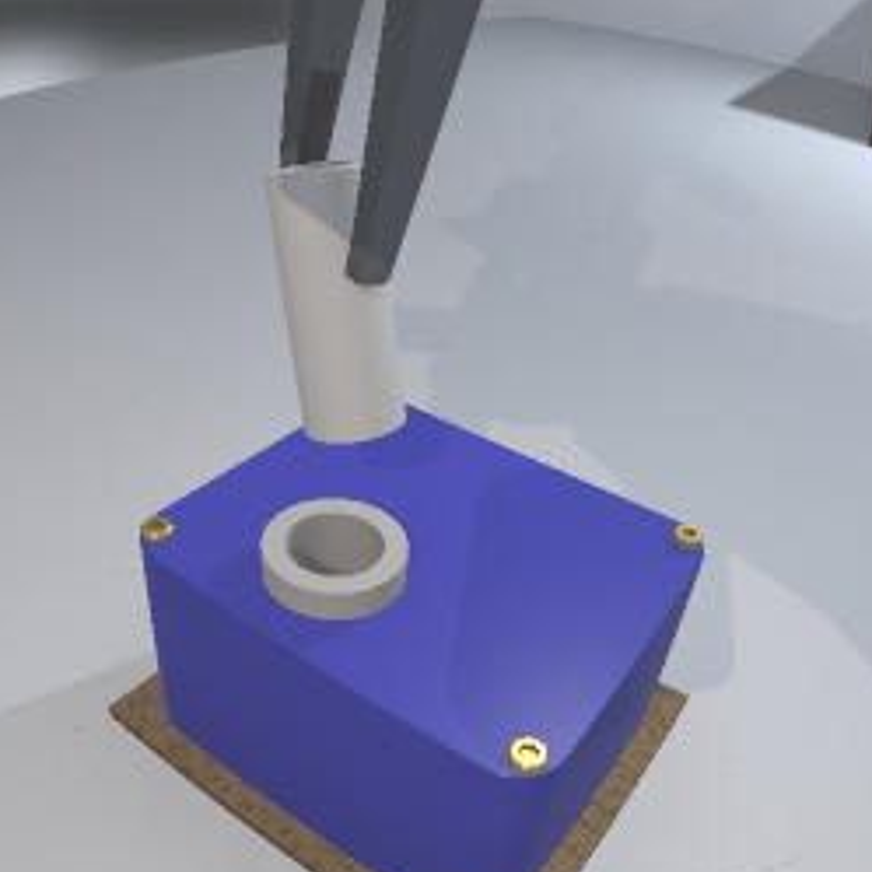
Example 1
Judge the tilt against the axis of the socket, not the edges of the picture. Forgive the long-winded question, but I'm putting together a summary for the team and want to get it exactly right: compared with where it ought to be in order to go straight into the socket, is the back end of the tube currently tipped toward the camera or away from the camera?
Away

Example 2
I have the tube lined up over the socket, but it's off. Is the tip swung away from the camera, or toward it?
Toward the camera.

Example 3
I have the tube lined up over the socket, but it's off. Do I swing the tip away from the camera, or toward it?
Away from the camera.

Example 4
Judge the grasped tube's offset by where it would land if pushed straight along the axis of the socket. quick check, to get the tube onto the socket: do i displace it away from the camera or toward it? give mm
toward the camera, 6.7 mm

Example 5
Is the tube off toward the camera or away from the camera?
away from the camera

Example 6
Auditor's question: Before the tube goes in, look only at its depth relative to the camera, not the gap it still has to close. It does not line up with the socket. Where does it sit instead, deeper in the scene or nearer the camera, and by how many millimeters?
Deeper in the scene, 6.7 mm

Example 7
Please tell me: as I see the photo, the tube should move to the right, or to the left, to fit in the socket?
To the left

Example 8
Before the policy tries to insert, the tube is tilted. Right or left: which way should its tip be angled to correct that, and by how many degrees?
Left, 11 degrees

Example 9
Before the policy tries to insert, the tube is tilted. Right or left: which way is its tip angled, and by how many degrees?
Right, 11 degrees

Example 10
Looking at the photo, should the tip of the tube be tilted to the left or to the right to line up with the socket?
To the left.
